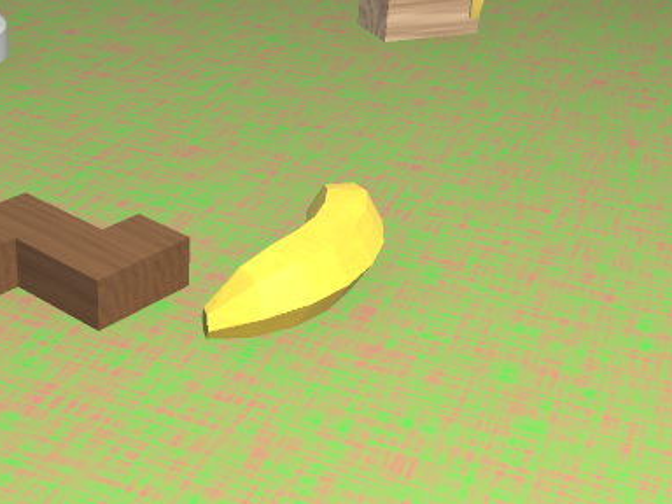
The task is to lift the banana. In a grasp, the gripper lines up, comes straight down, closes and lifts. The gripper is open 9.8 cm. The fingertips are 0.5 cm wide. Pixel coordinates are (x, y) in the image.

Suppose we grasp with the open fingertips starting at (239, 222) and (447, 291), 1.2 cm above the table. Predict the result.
It's held firmly, and lifts cleanly.
